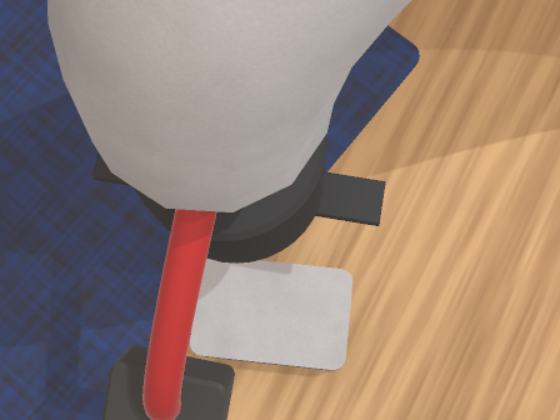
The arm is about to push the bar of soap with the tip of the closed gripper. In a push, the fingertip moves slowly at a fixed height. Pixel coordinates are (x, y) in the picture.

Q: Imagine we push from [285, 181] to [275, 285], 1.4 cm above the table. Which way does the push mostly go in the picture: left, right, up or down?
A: down

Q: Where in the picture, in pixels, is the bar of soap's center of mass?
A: [273, 313]

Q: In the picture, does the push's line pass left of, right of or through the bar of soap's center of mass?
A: Through it

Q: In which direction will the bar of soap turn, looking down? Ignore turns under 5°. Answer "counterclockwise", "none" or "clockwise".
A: none
